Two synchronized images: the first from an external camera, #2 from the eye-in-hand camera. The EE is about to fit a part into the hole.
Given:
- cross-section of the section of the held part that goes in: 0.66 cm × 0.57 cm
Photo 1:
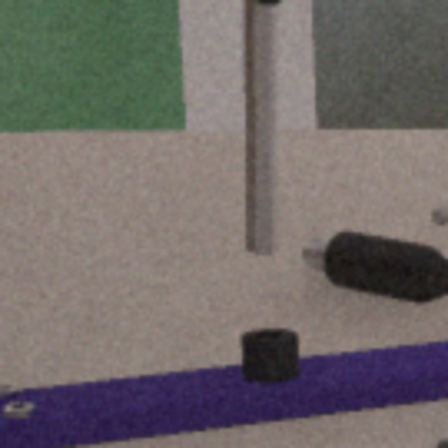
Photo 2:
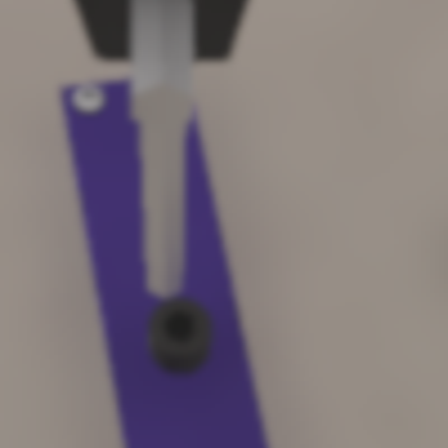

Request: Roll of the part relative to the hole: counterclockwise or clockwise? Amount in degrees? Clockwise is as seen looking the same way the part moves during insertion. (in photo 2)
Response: Hard to tell from this view: probably between 15° clockwise and 15° counterclockwise. A closer look or another angle would help.
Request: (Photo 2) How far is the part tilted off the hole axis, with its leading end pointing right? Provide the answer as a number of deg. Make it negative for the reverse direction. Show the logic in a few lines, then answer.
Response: Leading end at [164, 282]
50 mm back along its center line: [162, 71]
If it were straight, that would be at [162, 86]
The difference has a component of 0.0 px left
At about 8.11 px/mm, that's 0.0 / 8.11 = 0.0 mm
Its rear end leans asin(0.0 / 50) = 0° that way
=> 0
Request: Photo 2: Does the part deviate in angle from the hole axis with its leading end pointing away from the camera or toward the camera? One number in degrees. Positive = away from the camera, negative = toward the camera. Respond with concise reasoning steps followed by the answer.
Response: If it were straight, the part would be seen about 28° from end-on
It's seen about 31° from end-on
Its rear end leans 31 - 28 = 3° away from the camera, so its leading end points toward the camera
=> -3
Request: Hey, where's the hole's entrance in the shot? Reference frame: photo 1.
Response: [269, 335]
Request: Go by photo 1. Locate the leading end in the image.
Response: [261, 252]
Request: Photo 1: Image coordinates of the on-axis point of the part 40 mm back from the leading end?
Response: [260, 62]
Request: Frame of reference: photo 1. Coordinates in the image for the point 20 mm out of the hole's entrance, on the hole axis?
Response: [264, 242]
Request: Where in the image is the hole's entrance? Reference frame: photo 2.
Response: [180, 326]
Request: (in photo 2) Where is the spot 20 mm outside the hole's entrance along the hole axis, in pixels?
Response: [181, 272]
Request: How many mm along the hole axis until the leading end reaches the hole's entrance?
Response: 17.4 mm
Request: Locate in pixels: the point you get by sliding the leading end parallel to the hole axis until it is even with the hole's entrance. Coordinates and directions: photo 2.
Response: [165, 328]
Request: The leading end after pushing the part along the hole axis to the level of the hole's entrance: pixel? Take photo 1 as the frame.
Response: [265, 332]
